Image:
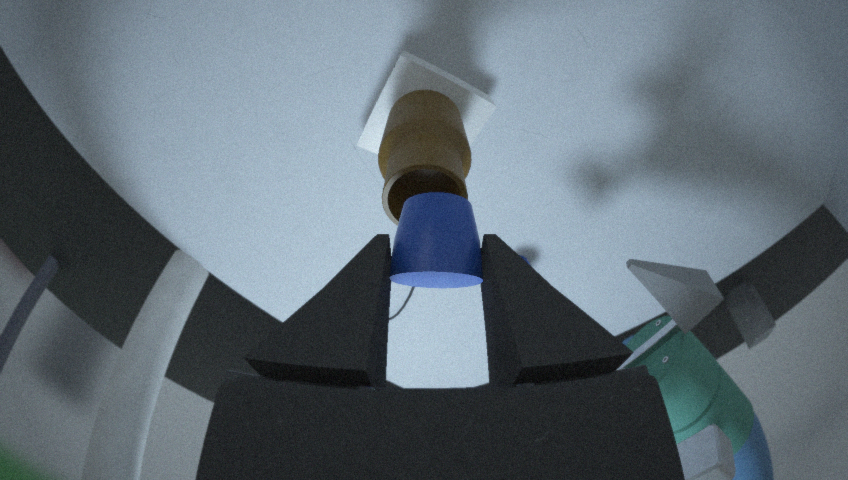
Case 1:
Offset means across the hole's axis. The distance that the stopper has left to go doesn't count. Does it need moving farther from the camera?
Yes.
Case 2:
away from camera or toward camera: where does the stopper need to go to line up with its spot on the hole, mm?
away from camera, 7.1 mm
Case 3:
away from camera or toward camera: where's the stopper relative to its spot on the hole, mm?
toward camera, 7.1 mm
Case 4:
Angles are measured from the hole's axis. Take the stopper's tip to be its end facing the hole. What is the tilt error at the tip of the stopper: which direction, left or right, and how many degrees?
Right, 3°
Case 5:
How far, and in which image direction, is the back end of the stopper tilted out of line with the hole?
3° to the left
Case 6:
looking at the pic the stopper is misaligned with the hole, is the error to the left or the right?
to the right
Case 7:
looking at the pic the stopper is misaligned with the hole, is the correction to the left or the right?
to the left
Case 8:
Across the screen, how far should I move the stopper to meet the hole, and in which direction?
5.4 mm to the left
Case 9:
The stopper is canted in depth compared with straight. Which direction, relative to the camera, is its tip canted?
Toward the camera
